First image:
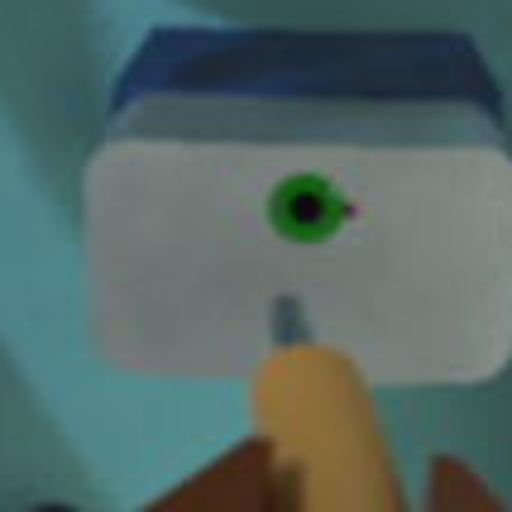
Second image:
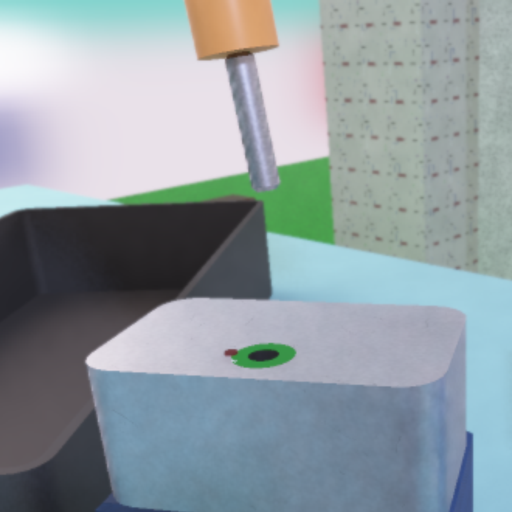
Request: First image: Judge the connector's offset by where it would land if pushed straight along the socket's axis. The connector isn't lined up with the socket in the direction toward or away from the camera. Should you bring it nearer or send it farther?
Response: Nearer
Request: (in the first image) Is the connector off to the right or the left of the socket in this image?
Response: The left
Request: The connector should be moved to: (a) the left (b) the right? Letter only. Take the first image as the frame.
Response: b
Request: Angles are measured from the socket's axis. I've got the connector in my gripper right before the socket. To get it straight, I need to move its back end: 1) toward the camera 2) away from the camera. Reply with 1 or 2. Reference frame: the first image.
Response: 1
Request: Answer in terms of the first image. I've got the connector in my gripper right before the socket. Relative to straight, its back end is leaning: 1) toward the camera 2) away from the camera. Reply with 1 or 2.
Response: 2
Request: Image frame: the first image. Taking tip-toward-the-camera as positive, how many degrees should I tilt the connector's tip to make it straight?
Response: -3 degrees
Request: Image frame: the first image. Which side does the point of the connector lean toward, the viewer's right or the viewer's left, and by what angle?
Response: The viewer's left, 8°
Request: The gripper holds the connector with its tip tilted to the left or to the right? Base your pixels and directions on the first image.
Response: The tip is tilted to the left.
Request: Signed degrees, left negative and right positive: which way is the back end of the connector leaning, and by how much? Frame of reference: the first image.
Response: +8°
